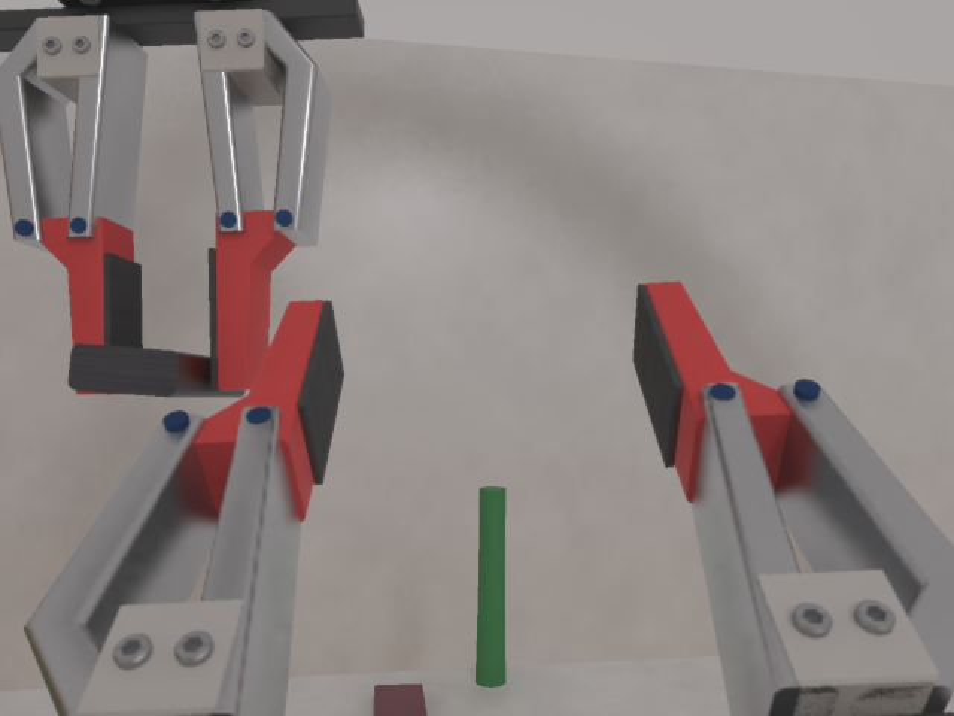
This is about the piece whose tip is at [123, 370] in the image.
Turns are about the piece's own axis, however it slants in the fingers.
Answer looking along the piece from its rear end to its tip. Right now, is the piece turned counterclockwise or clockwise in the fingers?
Counterclockwise
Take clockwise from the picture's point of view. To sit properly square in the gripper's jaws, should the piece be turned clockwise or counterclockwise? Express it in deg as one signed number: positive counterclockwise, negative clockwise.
6
